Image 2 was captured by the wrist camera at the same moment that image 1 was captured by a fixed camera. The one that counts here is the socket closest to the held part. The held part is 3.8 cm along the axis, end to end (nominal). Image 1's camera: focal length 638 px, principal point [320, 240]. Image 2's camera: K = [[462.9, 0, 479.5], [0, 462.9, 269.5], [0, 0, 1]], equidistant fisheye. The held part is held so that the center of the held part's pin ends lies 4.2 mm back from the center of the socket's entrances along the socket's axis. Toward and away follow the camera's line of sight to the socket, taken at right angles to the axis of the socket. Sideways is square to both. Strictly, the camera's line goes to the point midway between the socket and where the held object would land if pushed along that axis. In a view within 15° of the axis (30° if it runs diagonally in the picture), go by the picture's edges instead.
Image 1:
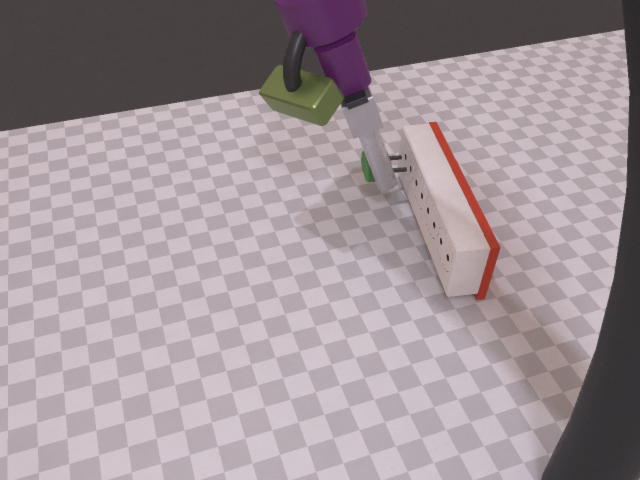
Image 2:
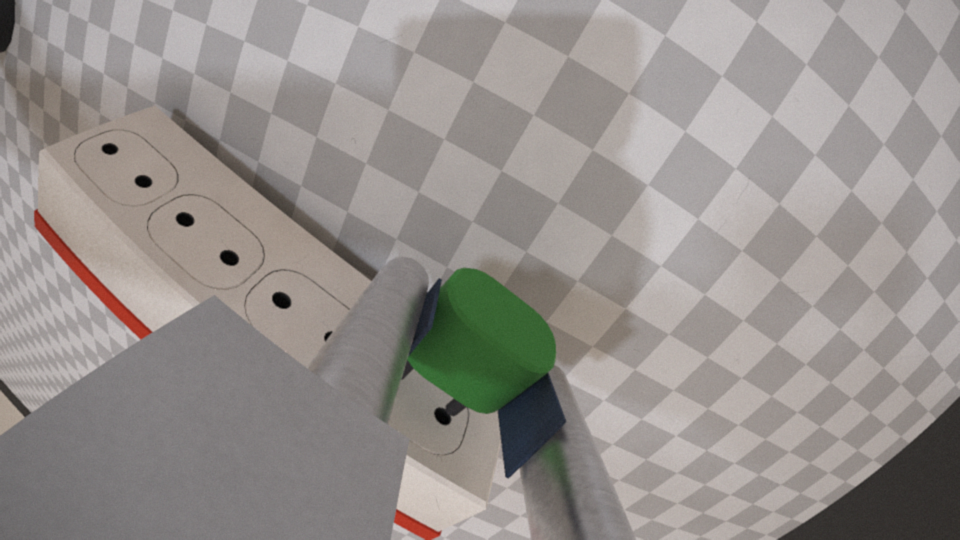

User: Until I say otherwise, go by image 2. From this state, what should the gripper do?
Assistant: It's lined up and straight, so push it straight in.
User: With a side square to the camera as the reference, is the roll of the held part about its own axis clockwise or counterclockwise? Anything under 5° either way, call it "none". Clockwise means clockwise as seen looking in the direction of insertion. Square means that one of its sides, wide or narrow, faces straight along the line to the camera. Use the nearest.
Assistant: counterclockwise
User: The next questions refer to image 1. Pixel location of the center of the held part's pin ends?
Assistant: [403, 163]
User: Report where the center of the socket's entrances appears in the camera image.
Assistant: [408, 163]
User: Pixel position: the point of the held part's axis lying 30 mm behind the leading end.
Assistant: [373, 165]
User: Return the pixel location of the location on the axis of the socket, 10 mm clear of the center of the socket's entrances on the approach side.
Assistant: [398, 163]
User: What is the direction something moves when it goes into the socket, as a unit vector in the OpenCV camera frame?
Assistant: [0.99, -0.10, 0.12]
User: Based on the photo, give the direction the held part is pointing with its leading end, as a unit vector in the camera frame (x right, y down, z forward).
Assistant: [0.99, -0.09, 0.13]
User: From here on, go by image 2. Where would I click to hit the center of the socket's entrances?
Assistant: [417, 399]
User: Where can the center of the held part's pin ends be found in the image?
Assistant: [424, 392]
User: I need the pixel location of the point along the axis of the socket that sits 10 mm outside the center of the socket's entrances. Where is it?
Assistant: [435, 382]
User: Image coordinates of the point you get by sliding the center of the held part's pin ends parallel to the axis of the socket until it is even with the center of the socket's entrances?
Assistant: [416, 399]
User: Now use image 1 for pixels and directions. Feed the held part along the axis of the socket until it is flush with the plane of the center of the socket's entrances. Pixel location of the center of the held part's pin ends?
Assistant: [408, 162]
